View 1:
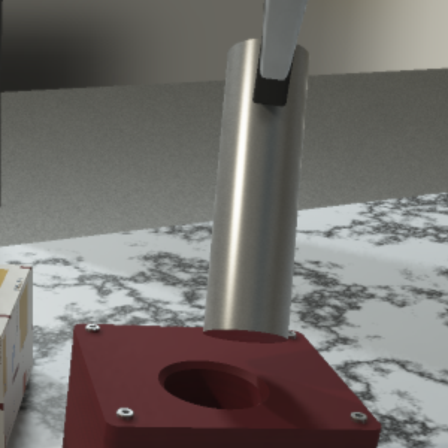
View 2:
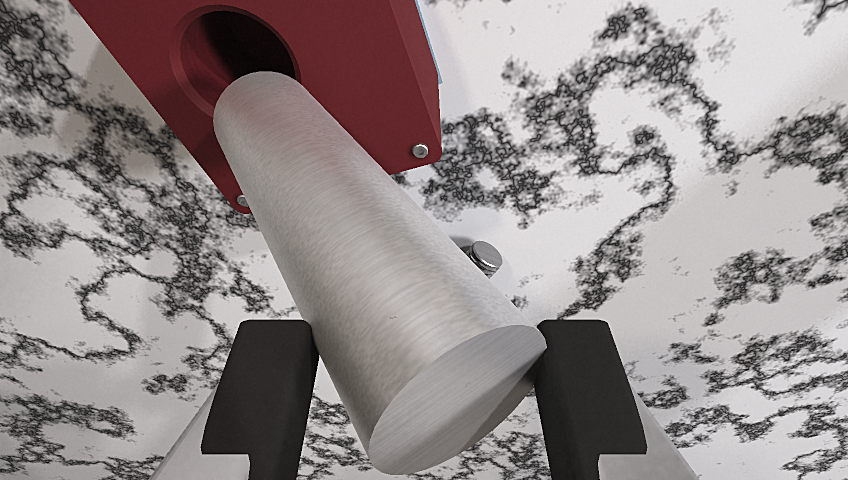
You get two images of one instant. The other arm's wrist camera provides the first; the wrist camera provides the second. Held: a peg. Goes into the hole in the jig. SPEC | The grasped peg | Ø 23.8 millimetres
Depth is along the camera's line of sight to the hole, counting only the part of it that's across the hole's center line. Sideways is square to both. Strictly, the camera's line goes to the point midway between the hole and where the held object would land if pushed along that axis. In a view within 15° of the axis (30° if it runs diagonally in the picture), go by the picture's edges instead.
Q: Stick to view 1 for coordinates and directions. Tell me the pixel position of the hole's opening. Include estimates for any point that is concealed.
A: (213, 383)
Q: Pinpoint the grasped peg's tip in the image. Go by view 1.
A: (245, 336)
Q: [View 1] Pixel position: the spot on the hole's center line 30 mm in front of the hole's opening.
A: (229, 282)
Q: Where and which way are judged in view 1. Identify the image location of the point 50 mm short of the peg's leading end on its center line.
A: (259, 165)
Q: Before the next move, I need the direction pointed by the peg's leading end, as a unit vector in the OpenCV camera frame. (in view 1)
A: [-0.10, 0.98, -0.16]
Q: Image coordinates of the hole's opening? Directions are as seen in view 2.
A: (237, 73)
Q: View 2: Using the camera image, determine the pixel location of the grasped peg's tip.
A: (267, 122)
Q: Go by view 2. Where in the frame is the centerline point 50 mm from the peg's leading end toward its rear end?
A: (349, 239)
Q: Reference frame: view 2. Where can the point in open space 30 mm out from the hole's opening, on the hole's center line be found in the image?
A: (192, 137)
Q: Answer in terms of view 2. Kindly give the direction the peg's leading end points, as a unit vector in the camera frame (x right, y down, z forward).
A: [-0.49, -0.55, 0.67]
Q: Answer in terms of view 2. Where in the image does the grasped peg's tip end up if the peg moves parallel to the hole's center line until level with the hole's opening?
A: (279, 99)
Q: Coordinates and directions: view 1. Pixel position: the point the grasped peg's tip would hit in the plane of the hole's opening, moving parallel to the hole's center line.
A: (239, 374)
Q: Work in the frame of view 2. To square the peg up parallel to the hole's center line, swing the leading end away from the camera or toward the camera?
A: Toward
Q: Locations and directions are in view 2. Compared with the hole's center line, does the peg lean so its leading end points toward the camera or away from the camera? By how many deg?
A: Away, 22.4°
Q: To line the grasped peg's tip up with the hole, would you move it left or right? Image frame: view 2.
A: Left
